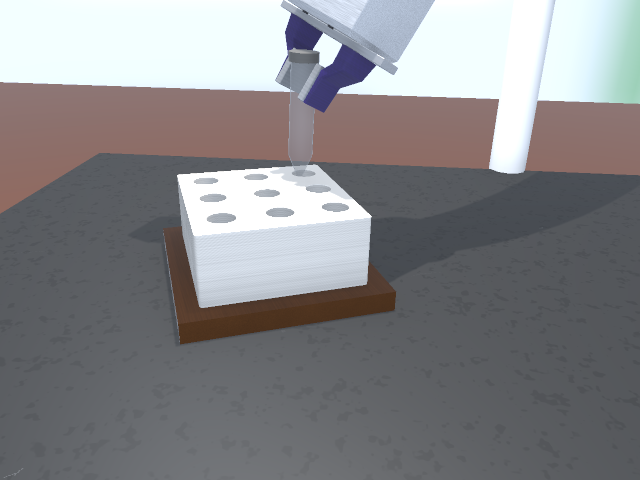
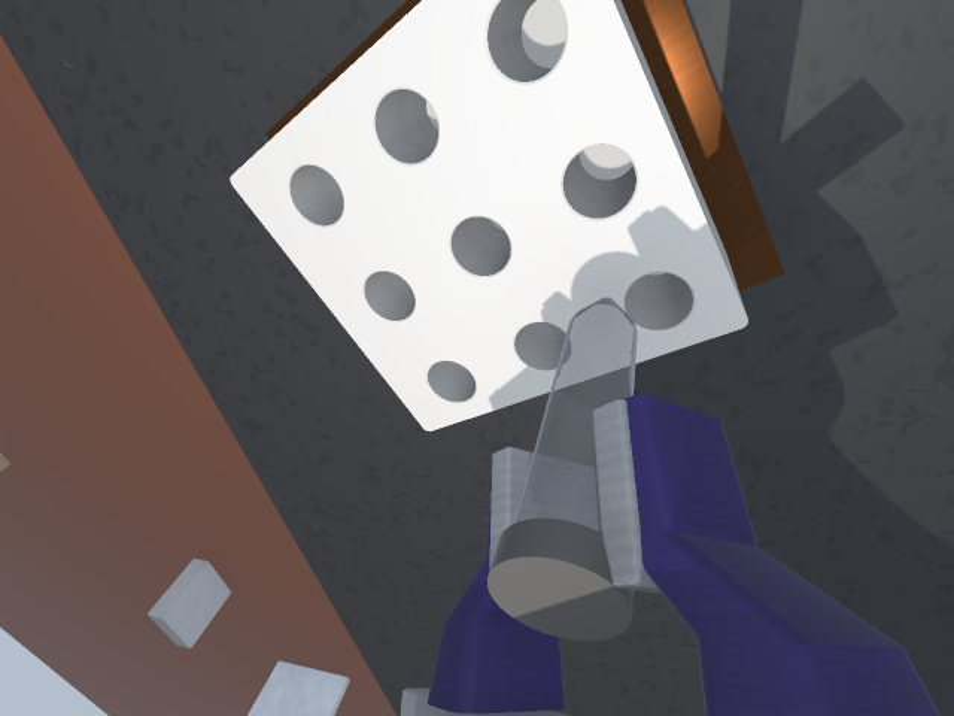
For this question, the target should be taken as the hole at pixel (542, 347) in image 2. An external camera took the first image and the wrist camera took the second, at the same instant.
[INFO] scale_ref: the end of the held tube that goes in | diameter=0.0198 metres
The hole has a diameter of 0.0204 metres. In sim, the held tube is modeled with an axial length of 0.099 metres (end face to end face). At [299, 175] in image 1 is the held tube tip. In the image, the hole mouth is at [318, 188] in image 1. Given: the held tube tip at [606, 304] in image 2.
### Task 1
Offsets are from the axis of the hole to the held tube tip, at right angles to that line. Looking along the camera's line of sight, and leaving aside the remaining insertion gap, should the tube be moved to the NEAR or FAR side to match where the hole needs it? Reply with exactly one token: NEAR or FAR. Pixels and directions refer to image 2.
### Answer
FAR
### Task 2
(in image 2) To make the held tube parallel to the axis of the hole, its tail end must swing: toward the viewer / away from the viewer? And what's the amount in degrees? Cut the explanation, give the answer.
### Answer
2° toward
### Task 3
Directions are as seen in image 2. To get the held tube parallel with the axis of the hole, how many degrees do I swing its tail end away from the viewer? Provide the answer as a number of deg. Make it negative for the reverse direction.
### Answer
-2
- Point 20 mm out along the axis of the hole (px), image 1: [318, 164]
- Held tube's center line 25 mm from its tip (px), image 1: [300, 146]
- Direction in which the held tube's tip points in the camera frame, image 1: [-0.05, 0.90, 0.43]
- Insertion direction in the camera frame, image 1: [-0.02, 0.91, 0.41]
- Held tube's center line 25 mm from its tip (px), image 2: [599, 348]
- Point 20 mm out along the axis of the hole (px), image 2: [531, 380]
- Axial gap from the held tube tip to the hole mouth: 0.28 cm
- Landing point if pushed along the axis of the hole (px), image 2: [607, 300]
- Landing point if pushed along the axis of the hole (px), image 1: [299, 178]
